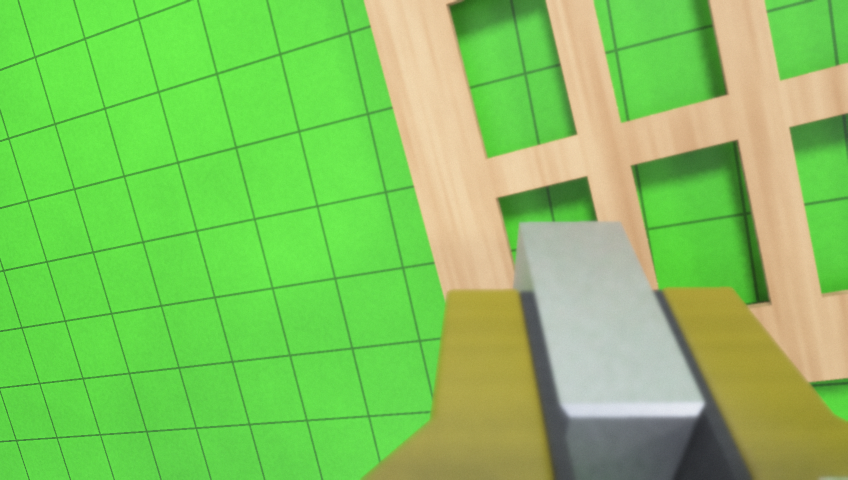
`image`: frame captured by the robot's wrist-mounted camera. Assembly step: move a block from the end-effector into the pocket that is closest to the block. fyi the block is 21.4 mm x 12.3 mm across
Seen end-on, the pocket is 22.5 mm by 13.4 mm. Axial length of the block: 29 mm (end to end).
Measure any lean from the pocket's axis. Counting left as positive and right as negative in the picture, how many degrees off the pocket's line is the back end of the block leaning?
-16°
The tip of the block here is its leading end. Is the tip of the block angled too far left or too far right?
Too far left
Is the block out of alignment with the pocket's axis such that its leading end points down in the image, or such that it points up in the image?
up
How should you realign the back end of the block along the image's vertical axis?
Tilt it up
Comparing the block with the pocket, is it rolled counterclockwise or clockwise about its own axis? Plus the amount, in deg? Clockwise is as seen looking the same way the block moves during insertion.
19° clockwise
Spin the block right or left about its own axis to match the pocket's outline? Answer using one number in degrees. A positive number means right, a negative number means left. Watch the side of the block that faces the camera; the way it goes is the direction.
-19
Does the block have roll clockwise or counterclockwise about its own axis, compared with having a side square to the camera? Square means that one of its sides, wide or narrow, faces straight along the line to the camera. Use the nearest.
clockwise
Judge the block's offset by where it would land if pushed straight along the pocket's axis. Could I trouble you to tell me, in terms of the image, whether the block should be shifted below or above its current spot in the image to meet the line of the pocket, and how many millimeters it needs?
Above, 1.2 mm
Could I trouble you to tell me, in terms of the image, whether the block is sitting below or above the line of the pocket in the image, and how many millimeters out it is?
Below, 1.2 mm
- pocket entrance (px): (558, 262)
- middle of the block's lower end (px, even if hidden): (558, 284)
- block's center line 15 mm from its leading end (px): (582, 370)
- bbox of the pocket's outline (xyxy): [495, 175, 623, 342]
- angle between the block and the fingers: 0°
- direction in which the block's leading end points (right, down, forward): [0.00, -0.59, 0.81]
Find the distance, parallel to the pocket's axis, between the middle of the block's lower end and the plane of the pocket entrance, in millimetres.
Can't tell exactly when looking along the axis: probably 0 to 9 mm. A look from the side would settle it.
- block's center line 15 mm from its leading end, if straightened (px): (544, 320)
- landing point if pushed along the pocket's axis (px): (563, 270)
